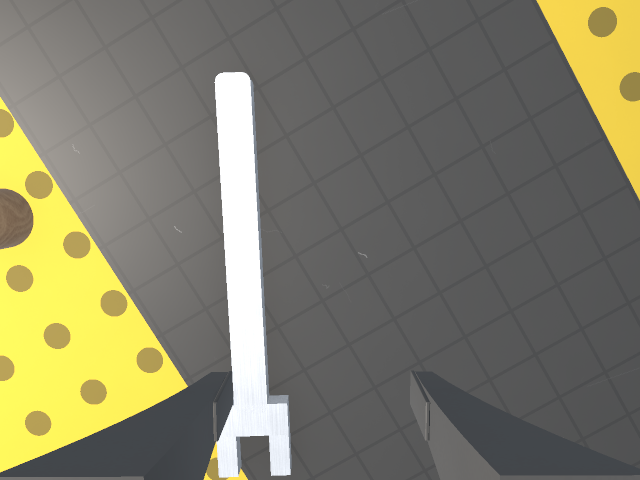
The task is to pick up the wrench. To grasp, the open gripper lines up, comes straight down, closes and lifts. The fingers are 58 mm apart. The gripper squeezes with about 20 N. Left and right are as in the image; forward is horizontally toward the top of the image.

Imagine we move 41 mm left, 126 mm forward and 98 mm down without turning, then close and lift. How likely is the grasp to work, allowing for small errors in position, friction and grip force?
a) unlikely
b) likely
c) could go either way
a

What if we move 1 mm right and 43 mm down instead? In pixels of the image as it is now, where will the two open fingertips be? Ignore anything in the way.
(253, 344) and (392, 343)

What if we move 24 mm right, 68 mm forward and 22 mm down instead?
(307, 178) and (469, 177)

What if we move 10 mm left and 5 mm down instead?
(207, 380) and (378, 380)

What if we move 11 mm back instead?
(233, 420) and (409, 419)

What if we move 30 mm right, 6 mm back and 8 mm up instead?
(326, 416) and (511, 415)

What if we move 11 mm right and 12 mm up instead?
(260, 404) and (453, 404)
